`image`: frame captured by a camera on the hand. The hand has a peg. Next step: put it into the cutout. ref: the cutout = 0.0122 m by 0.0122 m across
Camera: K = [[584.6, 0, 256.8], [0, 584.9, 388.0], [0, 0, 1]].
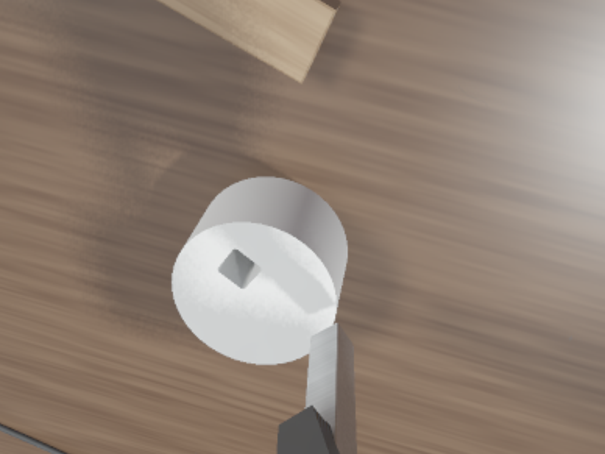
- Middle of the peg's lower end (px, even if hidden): x=332, y=340
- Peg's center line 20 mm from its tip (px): x=331, y=374
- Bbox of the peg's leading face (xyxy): [312, 323, 352, 357]
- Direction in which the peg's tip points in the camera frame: [0.11, -0.59, 0.80]

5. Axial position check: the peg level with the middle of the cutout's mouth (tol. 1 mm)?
No
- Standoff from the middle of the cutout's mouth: 17 mm
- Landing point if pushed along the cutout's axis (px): x=338, y=311
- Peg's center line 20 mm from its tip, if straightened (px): x=323, y=380

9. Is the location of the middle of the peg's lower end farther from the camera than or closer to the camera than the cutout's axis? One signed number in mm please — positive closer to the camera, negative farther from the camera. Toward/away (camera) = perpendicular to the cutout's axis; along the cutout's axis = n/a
-4

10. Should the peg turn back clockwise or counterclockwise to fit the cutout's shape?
counterclockwise

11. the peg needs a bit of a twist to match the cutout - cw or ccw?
ccw

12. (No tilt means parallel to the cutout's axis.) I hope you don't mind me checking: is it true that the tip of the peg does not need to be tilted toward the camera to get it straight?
No

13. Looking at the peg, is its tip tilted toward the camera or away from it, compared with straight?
away

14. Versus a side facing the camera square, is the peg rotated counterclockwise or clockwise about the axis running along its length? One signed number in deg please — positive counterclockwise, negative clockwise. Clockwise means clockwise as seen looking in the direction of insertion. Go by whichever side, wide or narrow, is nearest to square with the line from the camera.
32
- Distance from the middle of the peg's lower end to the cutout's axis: 38 mm
